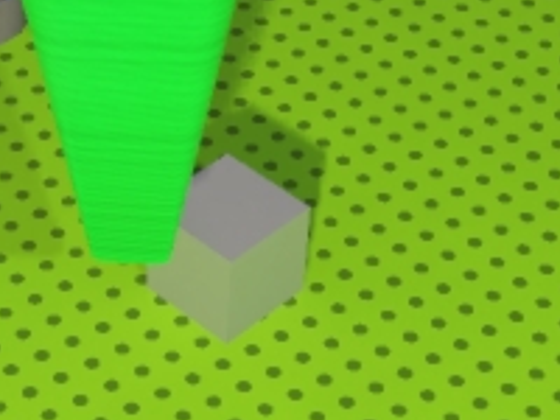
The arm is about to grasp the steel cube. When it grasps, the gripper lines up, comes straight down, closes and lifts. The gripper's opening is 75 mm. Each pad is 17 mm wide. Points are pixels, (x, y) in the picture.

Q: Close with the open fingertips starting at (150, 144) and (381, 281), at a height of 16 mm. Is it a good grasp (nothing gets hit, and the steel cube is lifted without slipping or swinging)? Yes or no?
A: Yes
